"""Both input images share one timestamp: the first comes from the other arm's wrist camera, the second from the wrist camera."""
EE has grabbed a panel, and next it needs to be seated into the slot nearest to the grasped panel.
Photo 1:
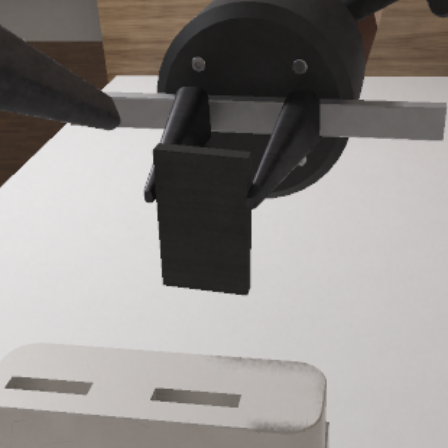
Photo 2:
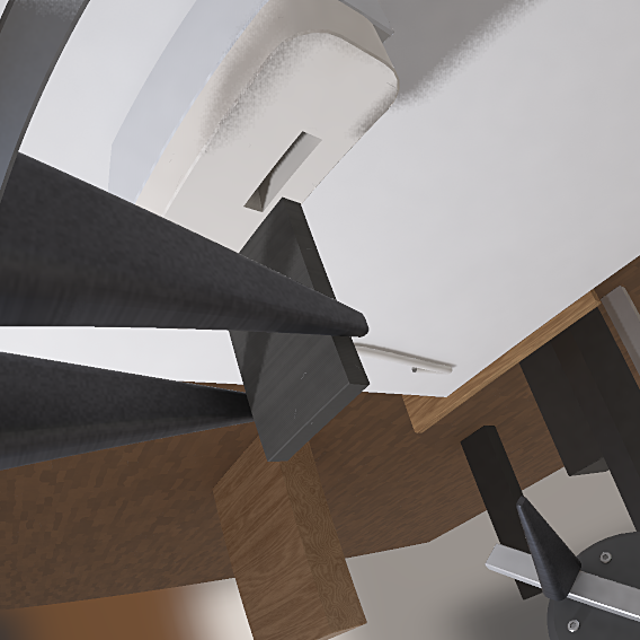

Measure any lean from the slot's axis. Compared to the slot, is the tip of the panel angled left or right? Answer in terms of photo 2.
Left.
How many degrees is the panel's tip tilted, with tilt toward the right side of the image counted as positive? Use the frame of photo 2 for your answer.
-4.0°
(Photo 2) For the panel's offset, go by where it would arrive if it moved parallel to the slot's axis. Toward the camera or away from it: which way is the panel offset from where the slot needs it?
Toward
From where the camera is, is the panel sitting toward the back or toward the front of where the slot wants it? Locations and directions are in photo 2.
front
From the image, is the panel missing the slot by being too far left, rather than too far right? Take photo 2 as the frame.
Yes
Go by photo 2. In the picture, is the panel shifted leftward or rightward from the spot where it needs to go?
It's shifted leftward.
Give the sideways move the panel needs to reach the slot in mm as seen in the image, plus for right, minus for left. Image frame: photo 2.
+9 mm
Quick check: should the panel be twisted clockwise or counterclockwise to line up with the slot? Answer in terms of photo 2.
counterclockwise
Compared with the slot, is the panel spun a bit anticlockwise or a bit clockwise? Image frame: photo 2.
clockwise
